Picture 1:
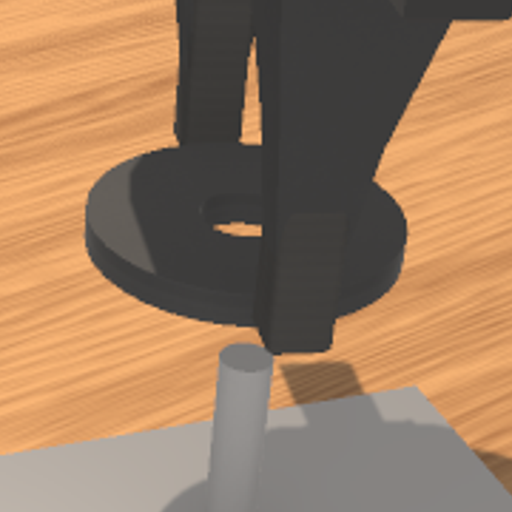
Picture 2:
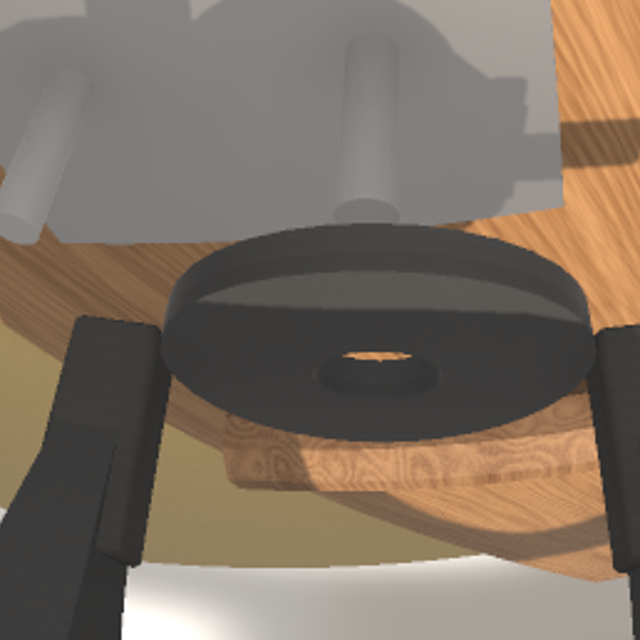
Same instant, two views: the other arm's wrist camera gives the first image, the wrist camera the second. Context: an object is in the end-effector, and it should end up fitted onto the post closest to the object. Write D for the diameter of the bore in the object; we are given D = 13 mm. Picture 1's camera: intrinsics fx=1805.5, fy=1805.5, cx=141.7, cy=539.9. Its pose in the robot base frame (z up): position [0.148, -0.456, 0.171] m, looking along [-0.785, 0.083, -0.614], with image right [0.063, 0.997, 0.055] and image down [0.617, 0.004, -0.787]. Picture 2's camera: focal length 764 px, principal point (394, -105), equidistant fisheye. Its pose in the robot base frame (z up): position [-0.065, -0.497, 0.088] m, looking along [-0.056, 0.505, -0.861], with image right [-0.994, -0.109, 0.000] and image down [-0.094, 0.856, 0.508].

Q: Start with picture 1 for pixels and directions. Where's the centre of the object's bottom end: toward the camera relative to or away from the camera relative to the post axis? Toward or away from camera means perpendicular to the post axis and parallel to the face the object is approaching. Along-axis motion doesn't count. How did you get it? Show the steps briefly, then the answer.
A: Picture 1: leading end at (243, 246), post at (246, 357)
Picture 2: leading end at (378, 335), post at (366, 217)
Let g be the gap along the axis, d the offset away from picture 1's camera, and s the offset to the right in picture 1
s ≈ -2.1 mm
In picture 1 it looks 15.1 mm out along the axis: 0.85 g + 0.53 d = 15.1
In picture 2 it looks 1.6 mm across the axis (right is positive): 0.97 d - 0.23 s = 1.6
Solving: g = 17.0 mm, d = 1.2 mm
So: Away

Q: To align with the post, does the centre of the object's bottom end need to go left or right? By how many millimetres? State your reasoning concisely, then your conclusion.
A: Leading end at (243, 246), post at (246, 357)
Gap along the axis ≈ 17.1 mm
Pushed straight on, it lands at (232, 351)
Its miss has a component of 14.3 px left
Scale that way ≈ 6.97 px/mm
Offset = 14.3 / 6.97 = 2.1 mm
So: Right, 2.1 mm
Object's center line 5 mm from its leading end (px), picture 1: (246, 213)
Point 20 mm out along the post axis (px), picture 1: (259, 232)
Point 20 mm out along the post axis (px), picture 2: (362, 365)
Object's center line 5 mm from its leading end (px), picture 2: (377, 377)
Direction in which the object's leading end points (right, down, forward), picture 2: [0.00, -0.51, 0.86]
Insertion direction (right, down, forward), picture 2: [0.00, -0.51, 0.86]
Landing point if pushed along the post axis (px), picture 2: (380, 209)

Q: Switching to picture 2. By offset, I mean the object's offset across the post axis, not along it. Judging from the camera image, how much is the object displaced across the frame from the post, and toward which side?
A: 1.6 mm toward the right

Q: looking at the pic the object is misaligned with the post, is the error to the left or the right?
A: to the right
